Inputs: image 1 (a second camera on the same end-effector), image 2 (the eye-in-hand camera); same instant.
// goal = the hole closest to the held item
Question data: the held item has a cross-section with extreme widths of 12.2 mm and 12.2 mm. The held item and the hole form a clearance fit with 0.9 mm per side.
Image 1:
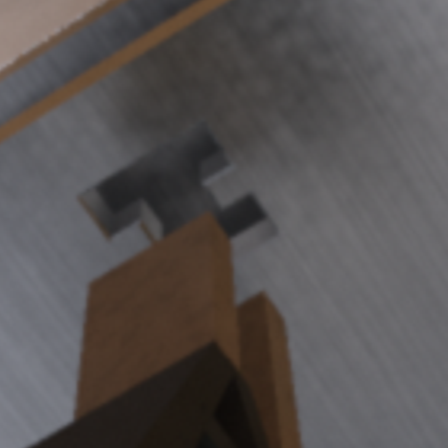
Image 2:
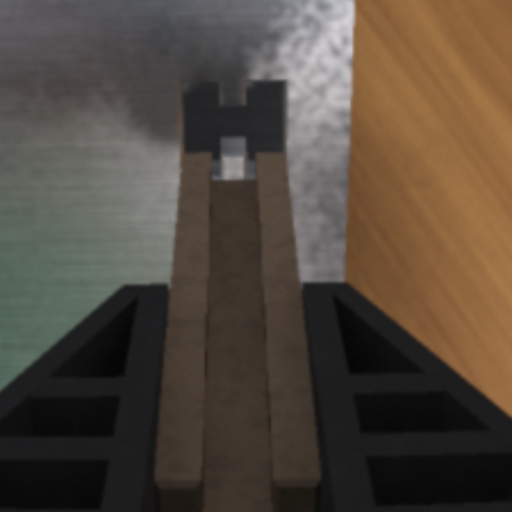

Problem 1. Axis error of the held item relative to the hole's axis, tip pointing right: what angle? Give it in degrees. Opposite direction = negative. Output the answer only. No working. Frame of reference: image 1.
0
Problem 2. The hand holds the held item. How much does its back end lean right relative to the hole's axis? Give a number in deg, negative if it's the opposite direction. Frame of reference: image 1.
0
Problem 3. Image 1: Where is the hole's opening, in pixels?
(180, 216)
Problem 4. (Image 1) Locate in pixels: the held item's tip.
(187, 299)
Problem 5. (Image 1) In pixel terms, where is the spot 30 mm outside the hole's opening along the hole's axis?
(179, 363)
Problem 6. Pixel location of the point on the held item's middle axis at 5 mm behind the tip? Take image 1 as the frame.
(187, 325)
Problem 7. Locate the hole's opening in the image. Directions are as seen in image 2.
(233, 130)
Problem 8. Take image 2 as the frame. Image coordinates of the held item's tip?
(234, 197)
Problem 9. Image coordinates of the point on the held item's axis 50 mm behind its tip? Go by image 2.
(237, 463)
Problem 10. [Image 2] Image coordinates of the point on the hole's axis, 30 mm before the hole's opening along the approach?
(234, 232)
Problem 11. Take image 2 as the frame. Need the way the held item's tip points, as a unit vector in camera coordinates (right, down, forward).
[-0.01, -0.51, 0.86]
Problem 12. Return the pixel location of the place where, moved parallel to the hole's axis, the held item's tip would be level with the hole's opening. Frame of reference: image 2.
(233, 136)
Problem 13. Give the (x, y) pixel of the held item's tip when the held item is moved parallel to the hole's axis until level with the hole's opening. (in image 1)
(187, 212)
